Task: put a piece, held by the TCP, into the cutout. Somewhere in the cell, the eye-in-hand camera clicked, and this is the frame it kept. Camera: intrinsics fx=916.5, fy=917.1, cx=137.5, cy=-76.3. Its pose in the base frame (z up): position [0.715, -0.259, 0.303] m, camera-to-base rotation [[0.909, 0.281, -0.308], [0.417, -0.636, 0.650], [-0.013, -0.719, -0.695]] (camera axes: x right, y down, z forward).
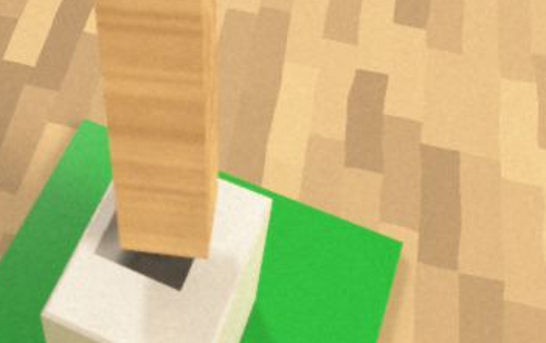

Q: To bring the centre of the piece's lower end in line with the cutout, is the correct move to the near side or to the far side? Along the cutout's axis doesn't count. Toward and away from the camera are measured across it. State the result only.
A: Far side
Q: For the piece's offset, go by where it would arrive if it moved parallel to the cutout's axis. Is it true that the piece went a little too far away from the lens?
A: No
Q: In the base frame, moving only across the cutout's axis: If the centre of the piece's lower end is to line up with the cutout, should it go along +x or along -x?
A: -x
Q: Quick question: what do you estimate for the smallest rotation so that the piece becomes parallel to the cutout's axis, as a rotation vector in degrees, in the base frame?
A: [8, 6, 0]
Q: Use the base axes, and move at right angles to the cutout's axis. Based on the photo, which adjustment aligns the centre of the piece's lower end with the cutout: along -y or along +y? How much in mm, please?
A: +y, 1.1 mm
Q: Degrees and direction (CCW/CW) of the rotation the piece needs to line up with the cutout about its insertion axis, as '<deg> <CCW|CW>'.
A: 14.4 CW
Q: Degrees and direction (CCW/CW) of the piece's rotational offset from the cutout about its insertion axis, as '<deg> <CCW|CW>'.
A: 14.4 CCW
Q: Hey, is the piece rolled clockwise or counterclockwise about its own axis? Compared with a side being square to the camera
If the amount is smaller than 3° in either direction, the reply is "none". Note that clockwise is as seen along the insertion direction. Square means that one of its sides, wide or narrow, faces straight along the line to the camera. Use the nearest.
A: Clockwise
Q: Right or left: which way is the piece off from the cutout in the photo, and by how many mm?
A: Right, 4.0 mm
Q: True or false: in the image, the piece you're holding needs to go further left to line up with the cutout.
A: True
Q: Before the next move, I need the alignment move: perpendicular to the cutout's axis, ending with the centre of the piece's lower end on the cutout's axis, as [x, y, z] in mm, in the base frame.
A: [-4.8, 1.1, 0.0]
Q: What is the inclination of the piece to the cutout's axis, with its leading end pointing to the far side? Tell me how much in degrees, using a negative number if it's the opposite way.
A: -9.9
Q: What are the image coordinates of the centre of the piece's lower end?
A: [170, 217]
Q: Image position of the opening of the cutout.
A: [155, 231]
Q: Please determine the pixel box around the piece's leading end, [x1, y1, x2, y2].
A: [120, 179, 218, 259]
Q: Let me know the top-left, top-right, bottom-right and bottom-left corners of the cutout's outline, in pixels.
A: [132, 176], [215, 209], [180, 291], [93, 253]
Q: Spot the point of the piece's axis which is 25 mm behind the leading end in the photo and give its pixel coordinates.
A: [166, 150]
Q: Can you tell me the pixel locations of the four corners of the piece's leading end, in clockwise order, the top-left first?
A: [136, 179], [218, 188], [208, 259], [120, 248]
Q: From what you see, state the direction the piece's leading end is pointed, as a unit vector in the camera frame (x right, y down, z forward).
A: [0.06, 0.83, 0.56]
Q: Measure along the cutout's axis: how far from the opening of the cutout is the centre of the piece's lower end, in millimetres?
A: 12.8 mm
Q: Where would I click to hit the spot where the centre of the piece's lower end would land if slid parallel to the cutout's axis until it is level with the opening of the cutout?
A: [170, 241]
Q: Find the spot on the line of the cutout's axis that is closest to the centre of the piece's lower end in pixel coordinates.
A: [155, 207]
